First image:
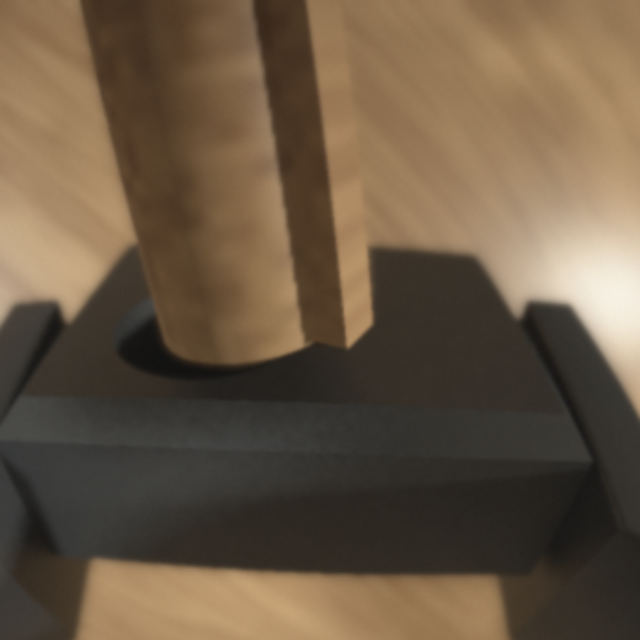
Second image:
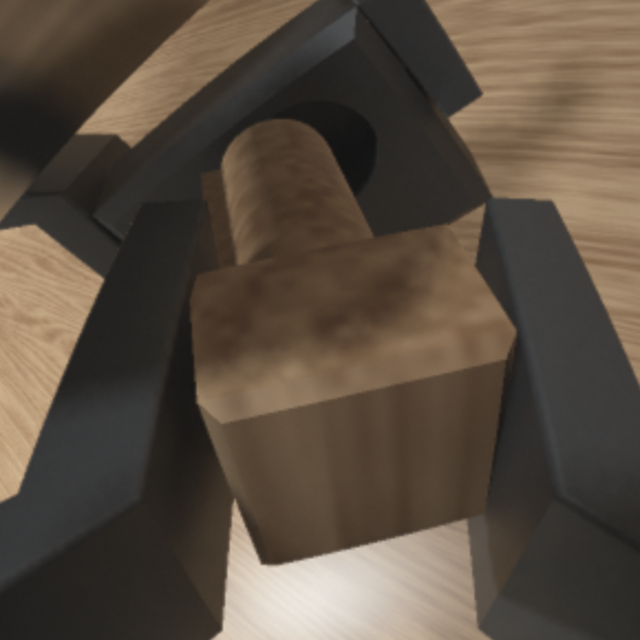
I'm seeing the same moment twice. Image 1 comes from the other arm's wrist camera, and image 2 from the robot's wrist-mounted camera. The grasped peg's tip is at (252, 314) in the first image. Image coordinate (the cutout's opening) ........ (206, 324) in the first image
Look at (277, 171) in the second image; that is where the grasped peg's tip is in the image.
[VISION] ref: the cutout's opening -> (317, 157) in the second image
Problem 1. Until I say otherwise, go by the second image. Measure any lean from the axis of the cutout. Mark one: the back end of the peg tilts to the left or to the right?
right
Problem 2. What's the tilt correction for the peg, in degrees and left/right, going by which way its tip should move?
8° right
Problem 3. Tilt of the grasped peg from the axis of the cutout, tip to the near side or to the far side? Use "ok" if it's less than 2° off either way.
Far side
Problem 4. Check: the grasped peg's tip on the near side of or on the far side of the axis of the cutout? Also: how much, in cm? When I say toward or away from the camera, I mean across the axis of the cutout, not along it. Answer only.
Far side, 0.03 cm
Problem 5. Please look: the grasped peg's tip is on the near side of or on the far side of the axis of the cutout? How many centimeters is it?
Far side, 0.03 cm
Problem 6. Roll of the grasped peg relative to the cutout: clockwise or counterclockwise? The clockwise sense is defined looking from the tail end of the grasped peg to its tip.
Clockwise
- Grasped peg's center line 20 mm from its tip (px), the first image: (198, 25)
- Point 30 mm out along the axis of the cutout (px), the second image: (336, 331)
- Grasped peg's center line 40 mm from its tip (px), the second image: (360, 432)
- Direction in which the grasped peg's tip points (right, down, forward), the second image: [-0.23, -0.68, 0.70]
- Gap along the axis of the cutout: 0.23 cm
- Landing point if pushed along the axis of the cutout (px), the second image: (277, 161)
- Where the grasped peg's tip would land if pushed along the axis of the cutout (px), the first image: (254, 342)
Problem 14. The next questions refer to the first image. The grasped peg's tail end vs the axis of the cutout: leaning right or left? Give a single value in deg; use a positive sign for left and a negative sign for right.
8
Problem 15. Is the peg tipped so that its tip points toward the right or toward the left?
Its tip points toward the right.
